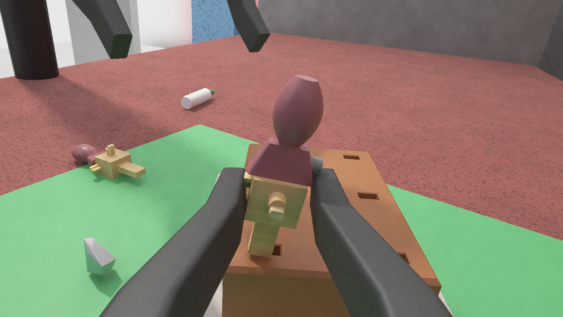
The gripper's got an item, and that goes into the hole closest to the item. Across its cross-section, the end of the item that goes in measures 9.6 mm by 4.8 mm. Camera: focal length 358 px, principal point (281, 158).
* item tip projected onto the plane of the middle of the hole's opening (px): (259, 253)
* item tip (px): (259, 252)
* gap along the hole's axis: 0.001 m
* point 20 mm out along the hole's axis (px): (270, 208)
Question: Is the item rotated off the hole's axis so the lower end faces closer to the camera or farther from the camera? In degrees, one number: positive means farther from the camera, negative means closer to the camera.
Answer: +0.5
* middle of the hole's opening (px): (267, 249)
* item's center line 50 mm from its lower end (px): (289, 140)
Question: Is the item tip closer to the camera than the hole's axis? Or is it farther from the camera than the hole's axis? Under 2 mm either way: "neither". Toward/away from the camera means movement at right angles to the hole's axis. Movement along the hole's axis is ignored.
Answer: closer
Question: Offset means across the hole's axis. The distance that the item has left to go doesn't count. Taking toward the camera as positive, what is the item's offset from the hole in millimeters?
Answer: 3 mm
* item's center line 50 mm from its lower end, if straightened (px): (267, 136)
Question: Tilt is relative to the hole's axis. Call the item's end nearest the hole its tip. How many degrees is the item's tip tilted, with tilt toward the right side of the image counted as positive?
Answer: -9.0°
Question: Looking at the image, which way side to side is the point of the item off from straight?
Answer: Left
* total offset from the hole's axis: 0.005 m
